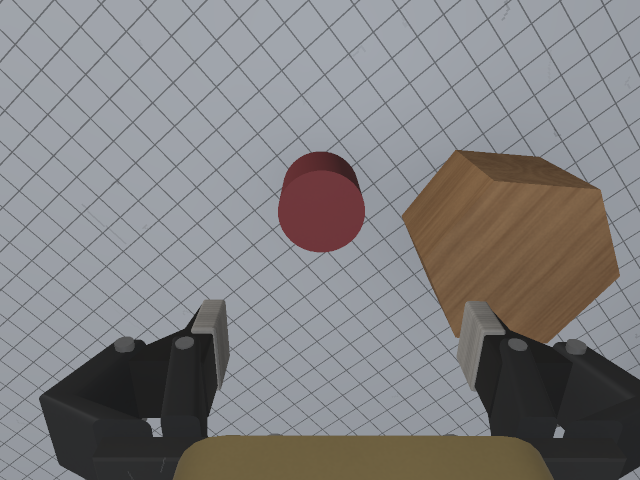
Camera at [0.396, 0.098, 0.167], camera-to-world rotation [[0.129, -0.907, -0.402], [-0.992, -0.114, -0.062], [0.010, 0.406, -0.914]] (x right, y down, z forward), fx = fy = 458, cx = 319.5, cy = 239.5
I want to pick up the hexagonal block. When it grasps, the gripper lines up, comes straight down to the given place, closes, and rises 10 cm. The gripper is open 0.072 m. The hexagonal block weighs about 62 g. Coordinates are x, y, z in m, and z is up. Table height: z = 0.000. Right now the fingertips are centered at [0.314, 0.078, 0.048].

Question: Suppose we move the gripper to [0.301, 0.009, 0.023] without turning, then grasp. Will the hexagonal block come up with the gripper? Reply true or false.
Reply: false

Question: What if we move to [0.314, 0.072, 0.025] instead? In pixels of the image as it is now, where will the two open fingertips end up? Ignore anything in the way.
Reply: [258, 291] and [459, 293]

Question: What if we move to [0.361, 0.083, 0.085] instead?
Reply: [182, 236] and [552, 239]

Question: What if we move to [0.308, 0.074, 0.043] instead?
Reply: [242, 337] and [462, 338]

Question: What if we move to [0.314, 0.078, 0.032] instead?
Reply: [236, 300] and [446, 302]

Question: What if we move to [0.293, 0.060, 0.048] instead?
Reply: [281, 387] and [498, 388]

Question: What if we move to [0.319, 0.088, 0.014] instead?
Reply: [217, 262] and [410, 264]

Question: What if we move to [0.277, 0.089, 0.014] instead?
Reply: [212, 351] and [388, 352]

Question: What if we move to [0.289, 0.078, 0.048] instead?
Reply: [224, 392] and [441, 392]
